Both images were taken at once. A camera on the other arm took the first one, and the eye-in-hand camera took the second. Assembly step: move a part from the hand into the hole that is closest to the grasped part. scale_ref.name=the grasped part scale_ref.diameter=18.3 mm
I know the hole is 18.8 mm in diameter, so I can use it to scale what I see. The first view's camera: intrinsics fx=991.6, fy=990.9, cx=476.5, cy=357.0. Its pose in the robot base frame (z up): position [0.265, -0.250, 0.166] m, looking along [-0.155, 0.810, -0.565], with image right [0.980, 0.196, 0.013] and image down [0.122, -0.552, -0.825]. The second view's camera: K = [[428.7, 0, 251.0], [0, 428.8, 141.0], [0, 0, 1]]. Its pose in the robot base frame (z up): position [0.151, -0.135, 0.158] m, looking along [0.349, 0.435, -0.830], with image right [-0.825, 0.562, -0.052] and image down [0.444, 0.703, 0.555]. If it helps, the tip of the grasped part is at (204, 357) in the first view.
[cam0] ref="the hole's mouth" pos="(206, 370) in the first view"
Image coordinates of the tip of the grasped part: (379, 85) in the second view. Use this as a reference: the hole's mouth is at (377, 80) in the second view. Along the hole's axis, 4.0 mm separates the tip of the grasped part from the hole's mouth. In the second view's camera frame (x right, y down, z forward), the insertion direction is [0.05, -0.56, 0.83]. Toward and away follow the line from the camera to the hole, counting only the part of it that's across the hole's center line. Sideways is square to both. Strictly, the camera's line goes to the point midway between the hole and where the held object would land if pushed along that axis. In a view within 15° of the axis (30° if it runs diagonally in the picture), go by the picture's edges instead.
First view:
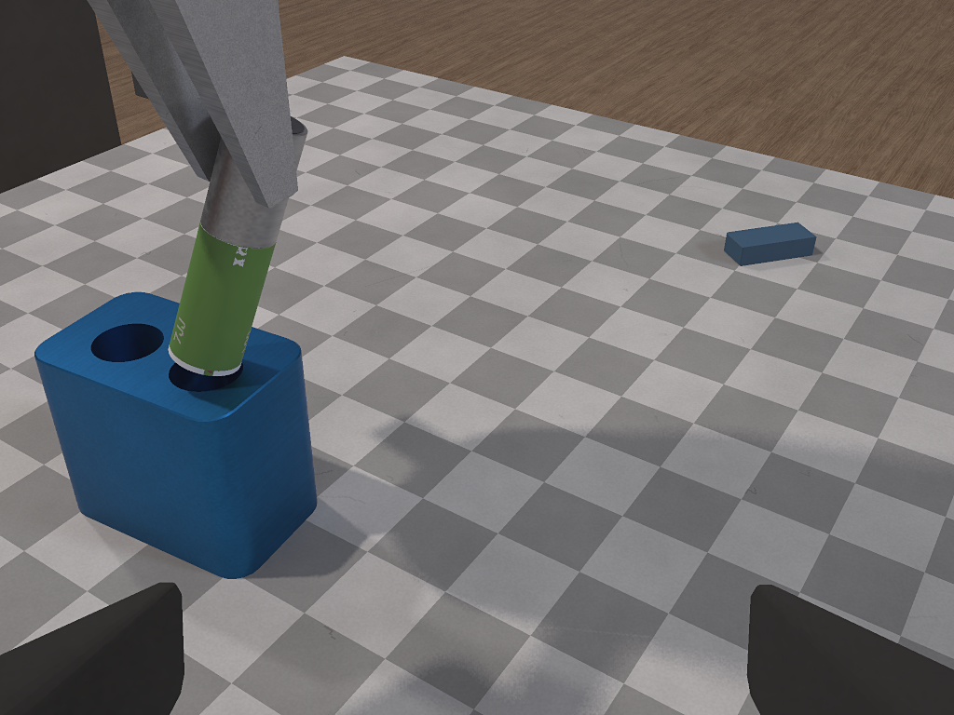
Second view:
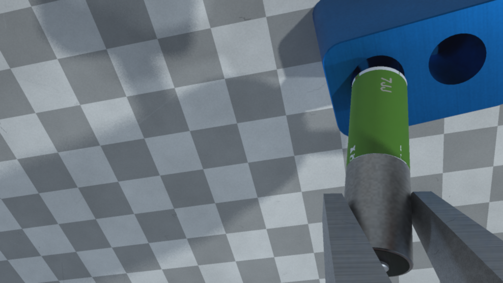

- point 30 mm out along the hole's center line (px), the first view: (188, 268)
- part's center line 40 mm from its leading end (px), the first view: (242, 216)
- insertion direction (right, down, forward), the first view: [-0.01, 0.82, 0.57]
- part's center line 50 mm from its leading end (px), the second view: (376, 212)
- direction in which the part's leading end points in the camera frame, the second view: [0.19, -0.78, 0.59]
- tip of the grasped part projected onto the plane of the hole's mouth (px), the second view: (376, 80)
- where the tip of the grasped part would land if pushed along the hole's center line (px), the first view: (206, 370)

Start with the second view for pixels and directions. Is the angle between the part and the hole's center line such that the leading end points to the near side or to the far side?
near side

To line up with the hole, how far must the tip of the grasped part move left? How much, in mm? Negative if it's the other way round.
0

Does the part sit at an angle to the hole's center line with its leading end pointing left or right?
right

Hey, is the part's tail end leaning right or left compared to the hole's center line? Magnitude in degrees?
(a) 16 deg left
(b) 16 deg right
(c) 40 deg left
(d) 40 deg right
a

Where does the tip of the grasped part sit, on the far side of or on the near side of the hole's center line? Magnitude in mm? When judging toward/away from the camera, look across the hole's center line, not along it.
0 mm
